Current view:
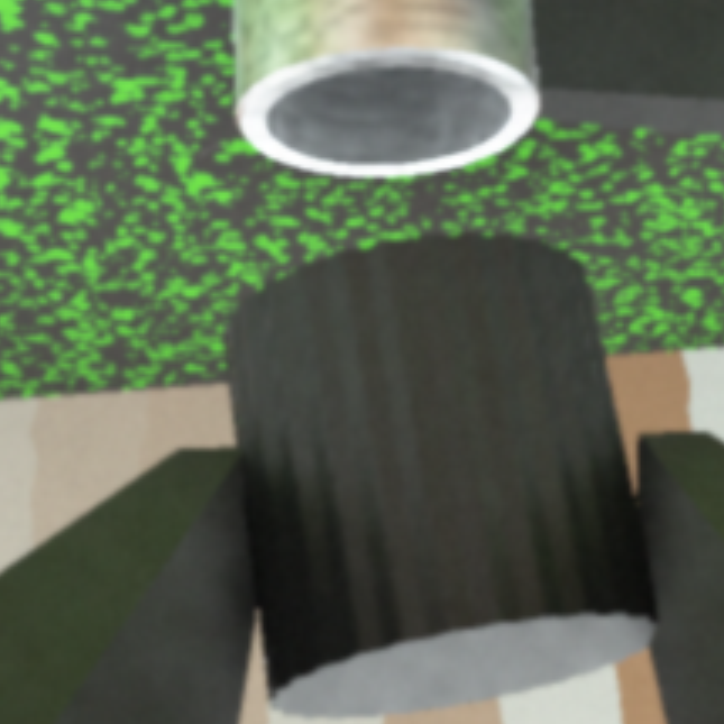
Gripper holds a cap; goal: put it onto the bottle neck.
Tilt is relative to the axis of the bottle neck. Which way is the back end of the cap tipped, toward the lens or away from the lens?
Toward the lens
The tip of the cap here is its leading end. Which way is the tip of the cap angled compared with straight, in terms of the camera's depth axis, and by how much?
Away from the camera, 4°
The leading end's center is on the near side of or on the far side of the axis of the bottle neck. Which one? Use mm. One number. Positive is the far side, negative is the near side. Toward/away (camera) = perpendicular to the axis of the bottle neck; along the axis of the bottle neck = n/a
+12
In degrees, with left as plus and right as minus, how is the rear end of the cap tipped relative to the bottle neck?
-6°
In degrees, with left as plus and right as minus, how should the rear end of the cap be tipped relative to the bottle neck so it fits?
+6°
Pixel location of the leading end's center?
(406, 312)
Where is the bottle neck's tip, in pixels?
(389, 120)
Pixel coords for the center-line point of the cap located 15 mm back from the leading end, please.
(440, 503)
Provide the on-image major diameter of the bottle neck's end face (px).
290
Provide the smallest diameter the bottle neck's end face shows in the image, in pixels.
117
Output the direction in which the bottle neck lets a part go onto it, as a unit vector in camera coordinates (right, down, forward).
[-0.08, -0.93, 0.35]
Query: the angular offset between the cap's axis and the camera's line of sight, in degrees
69
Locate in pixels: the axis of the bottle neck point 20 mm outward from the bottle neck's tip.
(404, 391)
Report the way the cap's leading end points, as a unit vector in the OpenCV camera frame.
[-0.19, -0.90, 0.40]
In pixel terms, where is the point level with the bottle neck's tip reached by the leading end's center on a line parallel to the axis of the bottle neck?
(399, 180)
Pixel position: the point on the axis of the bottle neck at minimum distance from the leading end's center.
(397, 260)
